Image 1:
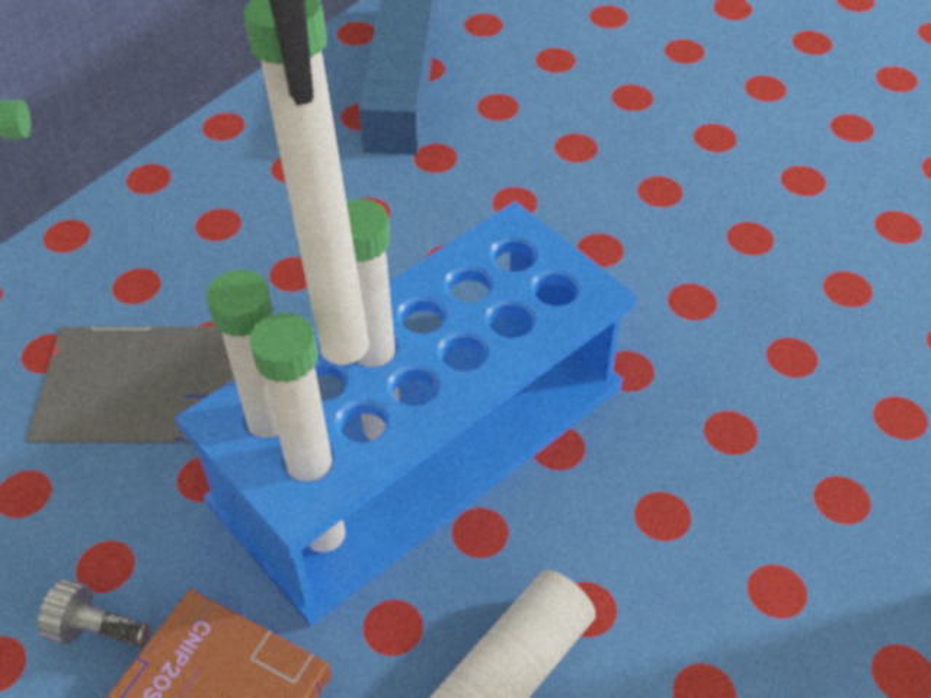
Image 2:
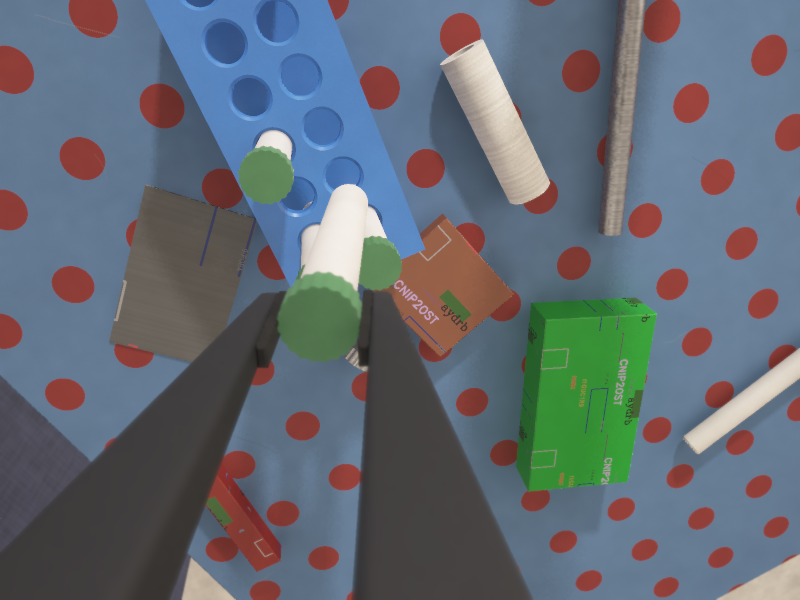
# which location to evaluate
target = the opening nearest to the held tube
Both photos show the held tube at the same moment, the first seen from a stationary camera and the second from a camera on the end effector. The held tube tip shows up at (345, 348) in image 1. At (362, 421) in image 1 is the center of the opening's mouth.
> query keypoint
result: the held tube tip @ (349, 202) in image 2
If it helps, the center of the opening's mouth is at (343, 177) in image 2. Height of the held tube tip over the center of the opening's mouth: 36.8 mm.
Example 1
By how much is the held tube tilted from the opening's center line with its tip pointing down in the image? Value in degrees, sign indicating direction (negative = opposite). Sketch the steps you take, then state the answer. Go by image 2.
Tip at (349, 202)
50 mm back along its center line: (338, 244)
If it were straight, that would be at (360, 242)
The difference has a component of 0.9 px down in the image
At about 3.38 px/mm, that's 0.9 / 3.38 = 0.3 mm
Its tail end leans asin(0.3 / 50) = 0° that way
Answer: 0
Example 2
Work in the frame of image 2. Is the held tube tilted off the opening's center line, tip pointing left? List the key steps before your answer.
Tip at (349, 202)
50 mm back along its center line: (338, 244)
If it were straight, that would be at (360, 242)
The difference has a component of 21.5 px left
At about 3.52 px/mm, that's 21.5 / 3.52 = 6.1 mm
Its tail end leans asin(6.1 / 50) = 7° that way, so its tip points right
Answer: no
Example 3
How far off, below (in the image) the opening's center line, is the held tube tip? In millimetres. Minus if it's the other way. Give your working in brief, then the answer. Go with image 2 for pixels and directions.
Tip at (349, 202), opening at (343, 177)
Gap along the axis ≈ 36.8 mm
Pushed straight in, it lands at (343, 181)
Its miss has a component of 4.8 px down in the image
Scale that way ≈ 2.44 px/mm
Offset = 4.8 / 2.44 = 2.0 mm
Answer: +2.0
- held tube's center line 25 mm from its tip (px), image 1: (333, 283)
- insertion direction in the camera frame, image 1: [0.01, 0.62, 0.78]
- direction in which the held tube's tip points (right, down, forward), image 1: [0.06, 0.71, 0.71]
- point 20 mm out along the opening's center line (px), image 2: (346, 187)
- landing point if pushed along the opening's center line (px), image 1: (356, 422)
